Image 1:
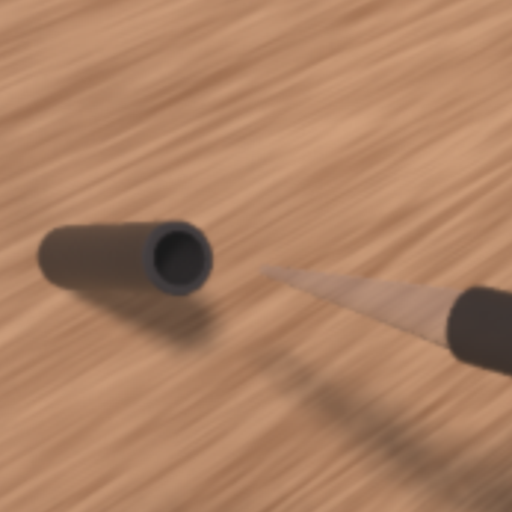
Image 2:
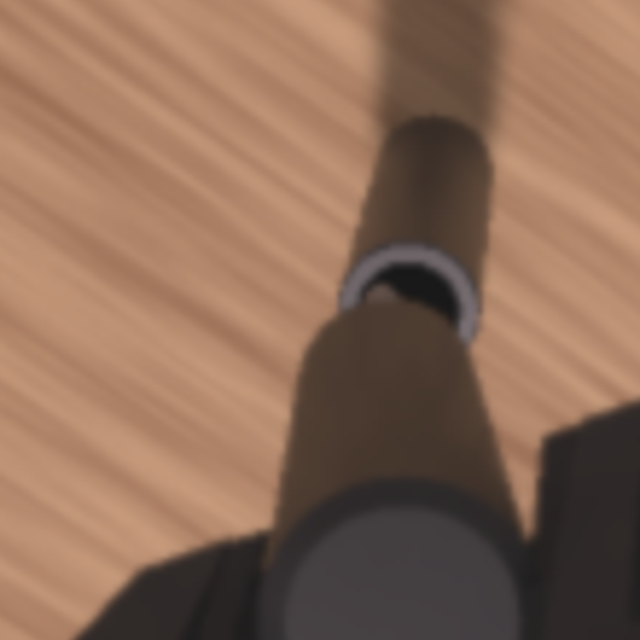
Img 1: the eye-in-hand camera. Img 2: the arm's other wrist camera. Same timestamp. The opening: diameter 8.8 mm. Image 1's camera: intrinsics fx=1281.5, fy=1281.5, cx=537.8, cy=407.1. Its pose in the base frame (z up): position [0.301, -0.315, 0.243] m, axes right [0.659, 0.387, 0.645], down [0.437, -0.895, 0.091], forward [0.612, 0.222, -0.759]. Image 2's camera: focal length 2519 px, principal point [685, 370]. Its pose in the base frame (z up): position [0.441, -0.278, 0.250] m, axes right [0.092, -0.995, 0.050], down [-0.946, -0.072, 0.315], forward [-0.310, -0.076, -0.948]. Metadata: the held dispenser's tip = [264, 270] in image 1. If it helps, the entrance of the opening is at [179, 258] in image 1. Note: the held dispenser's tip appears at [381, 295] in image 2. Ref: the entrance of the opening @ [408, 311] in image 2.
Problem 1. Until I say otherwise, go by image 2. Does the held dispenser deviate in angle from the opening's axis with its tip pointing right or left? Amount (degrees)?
Left, 2 deg
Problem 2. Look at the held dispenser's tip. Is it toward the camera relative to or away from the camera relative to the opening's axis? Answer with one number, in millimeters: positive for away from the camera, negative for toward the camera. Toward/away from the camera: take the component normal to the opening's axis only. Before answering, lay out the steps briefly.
Image 2: tip at [381, 295], opening at [408, 311]
Image 1: tip at [264, 270], opening at [179, 258]
Let g be the gap along the axis, d the offset away from image 2's camera, and s the offset to the right in image 2
s ≈ -2.4 mm
In image 2 it looks -0.8 mm out along the axis: 0.3 g + 0.95 d + 0.02 s = -0.8
In image 1 it looks 12.5 mm out along the axis: 0.42 g - 0.72 d - 0.56 s = 12.5
Solving: g = 16.4 mm, d = -6.0 mm
Answer: -6.0
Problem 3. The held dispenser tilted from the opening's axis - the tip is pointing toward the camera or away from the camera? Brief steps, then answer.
Tip at [381, 295]
50 mm back along its center line: [388, 397]
If it were straight, that would be at [325, 544]
The difference has a component of 150.9 px toward the camera
At about 16.31 px/mm, that's 150.9 / 16.31 = 9.3 mm
Its tail end leans asin(9.3 / 50) = 11° that way, so its tip points away from the camera
Answer: Away
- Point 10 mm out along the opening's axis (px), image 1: [207, 258]
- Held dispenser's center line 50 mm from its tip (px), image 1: [493, 329]
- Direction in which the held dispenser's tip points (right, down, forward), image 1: [-0.73, -0.22, 0.65]
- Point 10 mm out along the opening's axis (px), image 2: [402, 348]
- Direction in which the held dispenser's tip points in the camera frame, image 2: [-0.13, -0.14, 0.98]
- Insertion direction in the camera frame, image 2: [-0.05, -0.32, 0.95]
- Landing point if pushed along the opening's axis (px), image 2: [394, 238]
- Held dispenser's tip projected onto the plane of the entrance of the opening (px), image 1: [215, 269]
